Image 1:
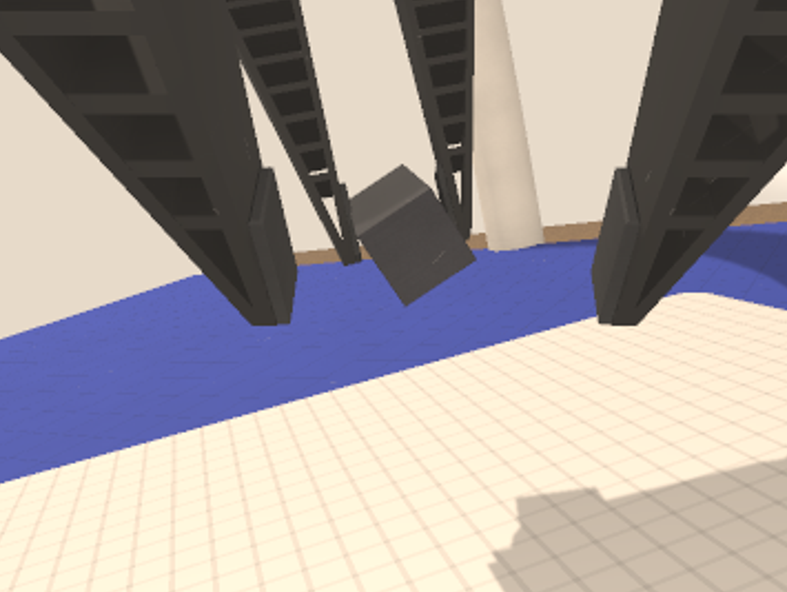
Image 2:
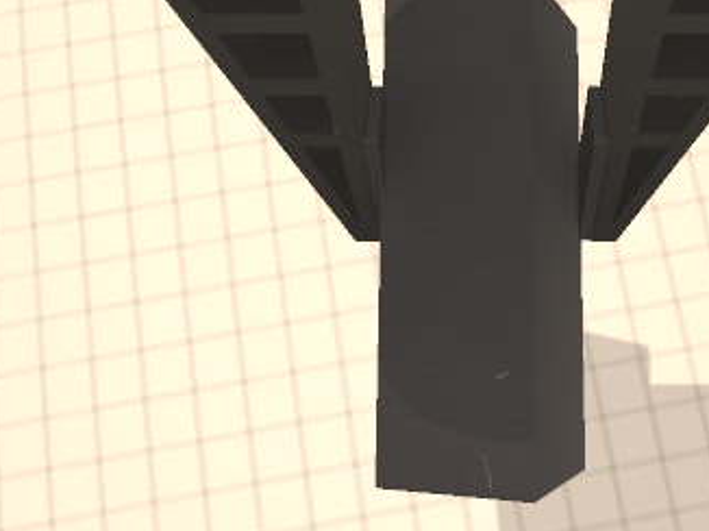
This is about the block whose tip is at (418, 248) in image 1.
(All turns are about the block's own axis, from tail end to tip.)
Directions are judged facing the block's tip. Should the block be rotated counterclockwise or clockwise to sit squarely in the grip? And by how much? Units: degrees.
Clockwise, 22 degrees

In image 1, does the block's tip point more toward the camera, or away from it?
Toward

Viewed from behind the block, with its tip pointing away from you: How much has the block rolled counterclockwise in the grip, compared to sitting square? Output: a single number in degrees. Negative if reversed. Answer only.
-22
